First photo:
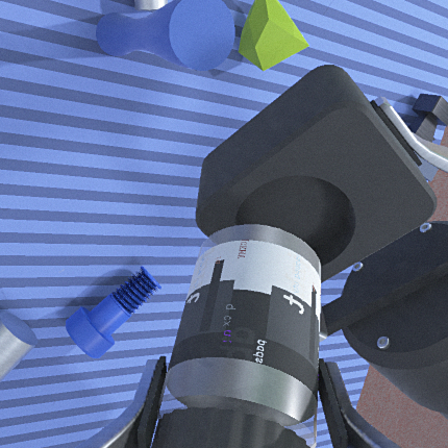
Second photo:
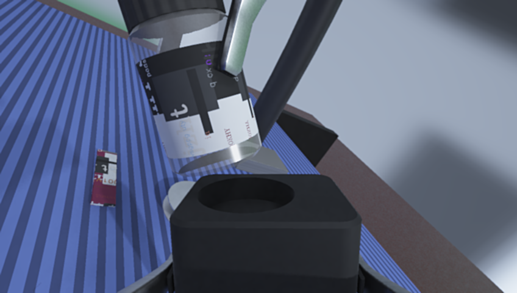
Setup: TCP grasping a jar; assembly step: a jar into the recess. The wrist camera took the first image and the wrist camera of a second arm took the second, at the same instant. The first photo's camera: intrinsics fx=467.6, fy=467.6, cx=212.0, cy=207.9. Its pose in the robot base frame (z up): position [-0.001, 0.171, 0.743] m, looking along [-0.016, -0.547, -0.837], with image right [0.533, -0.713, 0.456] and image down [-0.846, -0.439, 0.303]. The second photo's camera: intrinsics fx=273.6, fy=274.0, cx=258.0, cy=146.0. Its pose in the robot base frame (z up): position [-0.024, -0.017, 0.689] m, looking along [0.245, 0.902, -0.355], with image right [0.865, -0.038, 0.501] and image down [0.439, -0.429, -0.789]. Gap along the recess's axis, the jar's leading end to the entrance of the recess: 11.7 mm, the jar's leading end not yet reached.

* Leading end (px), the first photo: (259, 261)
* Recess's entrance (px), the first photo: (294, 227)
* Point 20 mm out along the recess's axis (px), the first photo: (301, 270)
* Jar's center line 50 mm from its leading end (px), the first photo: (233, 437)
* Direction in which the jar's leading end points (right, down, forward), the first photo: [0.18, -0.70, 0.69]
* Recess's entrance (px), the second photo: (246, 192)
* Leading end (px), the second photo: (218, 160)
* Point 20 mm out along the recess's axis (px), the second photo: (245, 141)
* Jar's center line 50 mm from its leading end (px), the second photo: (179, 27)
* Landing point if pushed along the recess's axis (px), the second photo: (219, 188)
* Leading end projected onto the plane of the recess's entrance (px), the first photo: (257, 237)
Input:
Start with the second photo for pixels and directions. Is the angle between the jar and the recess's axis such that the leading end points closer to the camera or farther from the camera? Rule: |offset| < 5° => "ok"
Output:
ok
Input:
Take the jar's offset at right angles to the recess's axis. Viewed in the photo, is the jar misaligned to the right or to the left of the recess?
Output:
Left
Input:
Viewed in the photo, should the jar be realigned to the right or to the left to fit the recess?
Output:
Right
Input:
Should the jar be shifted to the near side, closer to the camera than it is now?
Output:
Yes
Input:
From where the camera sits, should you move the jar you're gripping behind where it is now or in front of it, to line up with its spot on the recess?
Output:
In front
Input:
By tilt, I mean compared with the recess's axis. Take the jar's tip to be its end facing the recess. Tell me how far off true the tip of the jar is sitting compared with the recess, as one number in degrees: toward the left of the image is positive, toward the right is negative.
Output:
-14°
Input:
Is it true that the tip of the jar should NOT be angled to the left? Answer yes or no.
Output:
no
